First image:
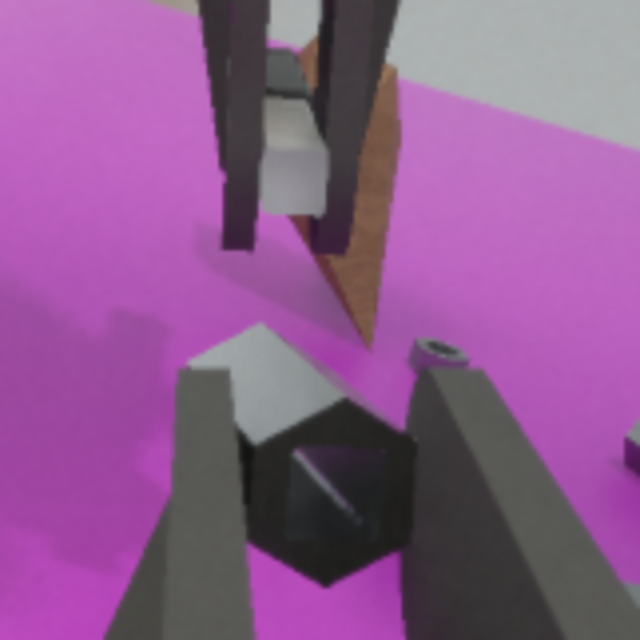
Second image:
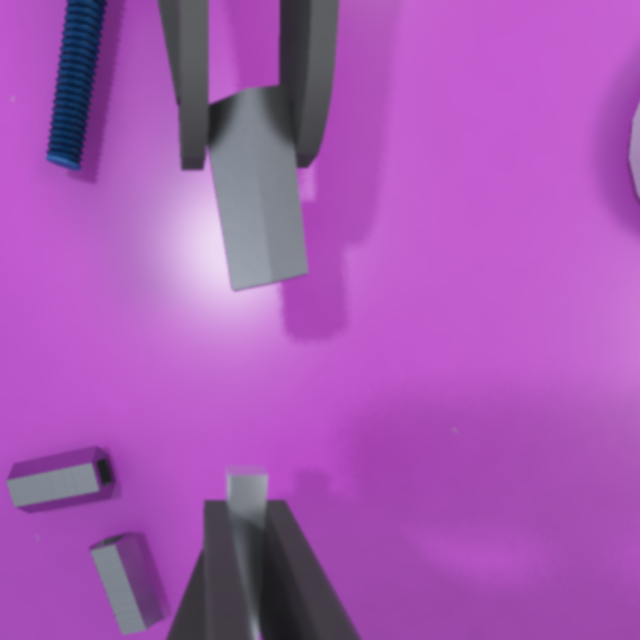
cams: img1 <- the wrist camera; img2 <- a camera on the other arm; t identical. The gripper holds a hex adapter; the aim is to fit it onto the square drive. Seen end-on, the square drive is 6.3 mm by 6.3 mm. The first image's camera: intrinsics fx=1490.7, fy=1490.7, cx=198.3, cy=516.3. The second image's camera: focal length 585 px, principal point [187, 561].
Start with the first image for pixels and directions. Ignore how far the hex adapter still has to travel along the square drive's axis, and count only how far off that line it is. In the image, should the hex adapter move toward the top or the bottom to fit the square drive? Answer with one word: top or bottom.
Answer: top
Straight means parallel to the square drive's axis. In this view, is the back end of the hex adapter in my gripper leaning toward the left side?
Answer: No
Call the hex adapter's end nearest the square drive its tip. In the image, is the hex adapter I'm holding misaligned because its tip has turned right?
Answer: No
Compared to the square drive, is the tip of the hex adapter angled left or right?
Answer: Left.
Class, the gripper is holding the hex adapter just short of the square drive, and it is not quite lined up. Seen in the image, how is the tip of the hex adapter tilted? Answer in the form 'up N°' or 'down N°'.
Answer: down 3°
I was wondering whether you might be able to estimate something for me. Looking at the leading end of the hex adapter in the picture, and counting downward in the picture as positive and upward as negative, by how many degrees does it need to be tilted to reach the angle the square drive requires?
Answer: -3°
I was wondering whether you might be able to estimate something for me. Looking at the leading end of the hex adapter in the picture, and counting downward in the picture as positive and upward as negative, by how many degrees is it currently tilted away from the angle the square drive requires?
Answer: +3°
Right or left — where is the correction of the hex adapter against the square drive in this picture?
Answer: Right
